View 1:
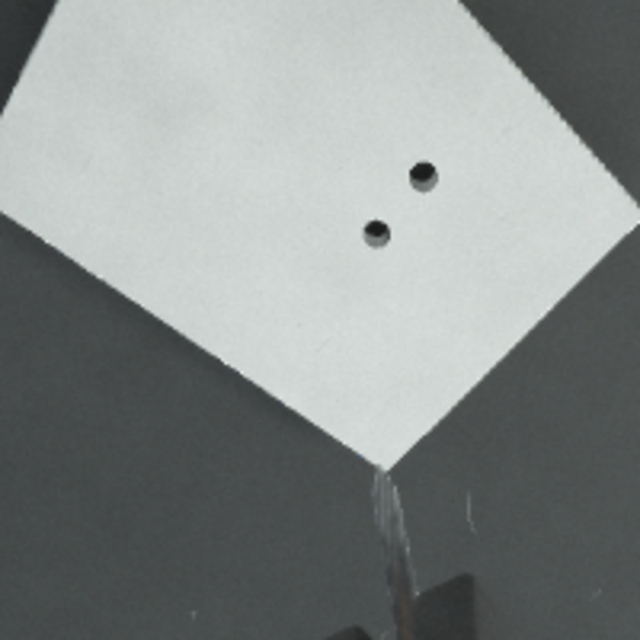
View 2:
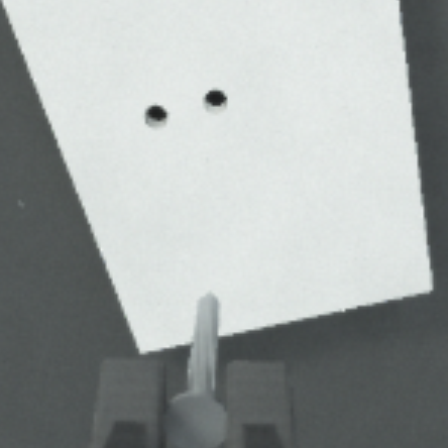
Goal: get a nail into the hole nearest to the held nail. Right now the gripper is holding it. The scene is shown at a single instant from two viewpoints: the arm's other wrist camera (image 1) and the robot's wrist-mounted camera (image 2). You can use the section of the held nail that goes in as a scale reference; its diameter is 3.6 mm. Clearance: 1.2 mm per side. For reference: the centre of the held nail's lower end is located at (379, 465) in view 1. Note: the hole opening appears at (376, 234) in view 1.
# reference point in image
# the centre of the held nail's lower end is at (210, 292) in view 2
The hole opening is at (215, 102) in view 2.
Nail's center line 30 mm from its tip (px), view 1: (410, 627)
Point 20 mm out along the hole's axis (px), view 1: (379, 275)
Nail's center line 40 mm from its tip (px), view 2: (196, 419)
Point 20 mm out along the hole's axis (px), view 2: (214, 130)
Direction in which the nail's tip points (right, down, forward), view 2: [0.01, -0.49, 0.87]
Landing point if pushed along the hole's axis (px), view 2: (215, 114)
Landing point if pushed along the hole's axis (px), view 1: (367, 222)

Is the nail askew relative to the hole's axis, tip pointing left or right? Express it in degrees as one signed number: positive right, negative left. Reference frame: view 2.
2

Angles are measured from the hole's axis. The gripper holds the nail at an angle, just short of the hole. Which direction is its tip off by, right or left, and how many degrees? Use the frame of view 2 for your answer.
Right, 2 degrees

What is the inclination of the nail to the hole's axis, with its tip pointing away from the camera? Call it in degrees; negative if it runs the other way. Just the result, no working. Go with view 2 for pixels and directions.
8

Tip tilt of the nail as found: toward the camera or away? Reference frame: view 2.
As found, the tip is tilted 8° away from the camera.

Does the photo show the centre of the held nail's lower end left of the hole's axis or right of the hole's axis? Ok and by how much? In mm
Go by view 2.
Right, 0.2 mm

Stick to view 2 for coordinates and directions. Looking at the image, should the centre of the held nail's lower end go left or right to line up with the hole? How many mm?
Left, 0.2 mm

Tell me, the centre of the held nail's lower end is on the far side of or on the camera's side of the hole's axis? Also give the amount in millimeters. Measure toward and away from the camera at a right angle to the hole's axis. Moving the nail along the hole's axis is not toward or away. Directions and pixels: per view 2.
Far side, 3.0 mm

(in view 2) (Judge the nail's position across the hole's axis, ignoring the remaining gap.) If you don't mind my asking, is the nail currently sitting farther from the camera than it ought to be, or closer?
farther

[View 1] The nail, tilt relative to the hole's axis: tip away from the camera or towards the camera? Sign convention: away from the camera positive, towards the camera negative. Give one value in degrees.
-6

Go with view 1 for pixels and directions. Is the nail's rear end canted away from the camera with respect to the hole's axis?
Yes
